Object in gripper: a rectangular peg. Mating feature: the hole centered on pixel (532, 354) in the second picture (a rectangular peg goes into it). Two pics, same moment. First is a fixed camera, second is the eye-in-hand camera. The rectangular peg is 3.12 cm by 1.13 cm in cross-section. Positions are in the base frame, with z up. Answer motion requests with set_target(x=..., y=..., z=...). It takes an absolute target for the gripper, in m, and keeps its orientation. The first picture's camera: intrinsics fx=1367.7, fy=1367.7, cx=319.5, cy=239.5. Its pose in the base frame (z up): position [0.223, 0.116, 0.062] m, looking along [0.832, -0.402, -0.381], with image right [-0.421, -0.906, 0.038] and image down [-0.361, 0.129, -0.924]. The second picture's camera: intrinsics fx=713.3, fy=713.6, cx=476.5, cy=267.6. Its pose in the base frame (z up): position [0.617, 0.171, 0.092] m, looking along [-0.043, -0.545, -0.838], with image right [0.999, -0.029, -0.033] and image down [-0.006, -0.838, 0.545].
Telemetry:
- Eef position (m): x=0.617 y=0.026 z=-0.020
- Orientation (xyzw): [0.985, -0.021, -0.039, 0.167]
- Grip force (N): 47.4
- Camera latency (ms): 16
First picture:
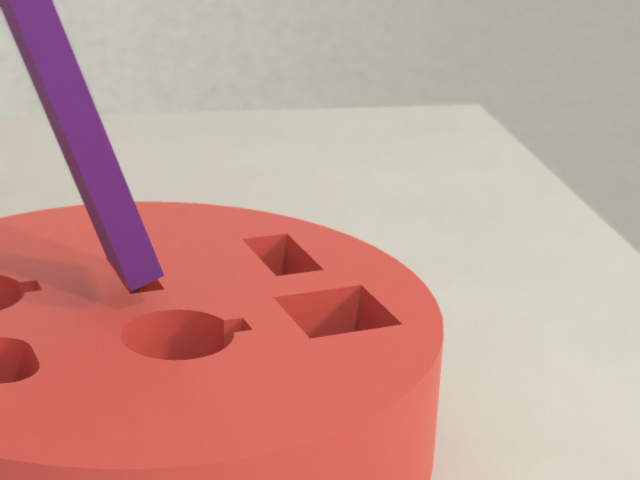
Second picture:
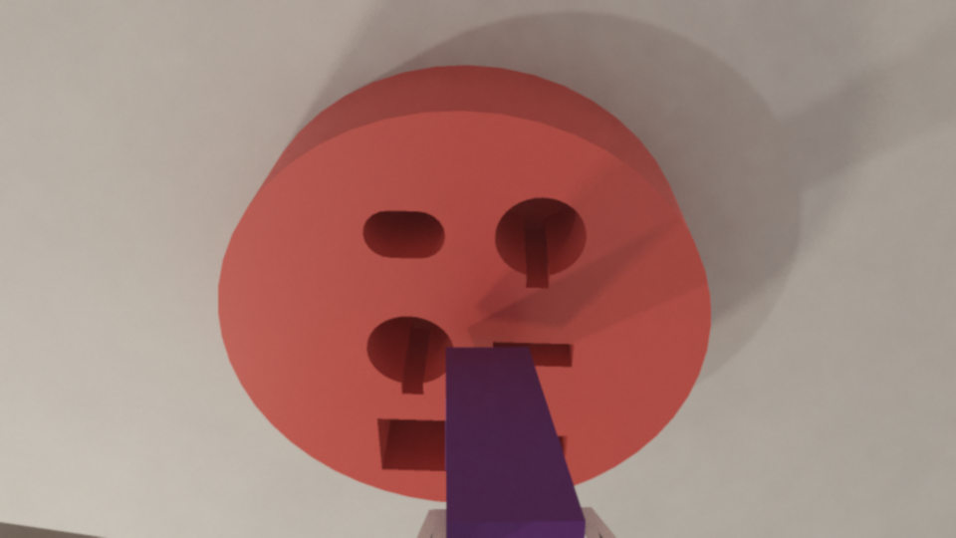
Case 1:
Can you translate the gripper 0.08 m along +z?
set_target(x=0.617, y=0.026, z=0.060)
